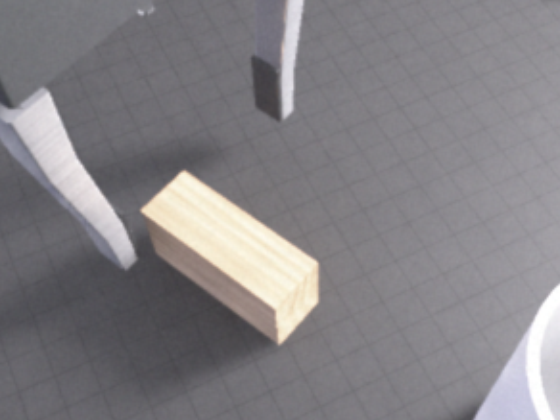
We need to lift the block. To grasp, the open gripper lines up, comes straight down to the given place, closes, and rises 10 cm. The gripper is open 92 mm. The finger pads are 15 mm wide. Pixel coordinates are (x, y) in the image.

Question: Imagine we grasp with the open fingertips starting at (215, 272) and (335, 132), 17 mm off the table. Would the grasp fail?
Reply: Yes
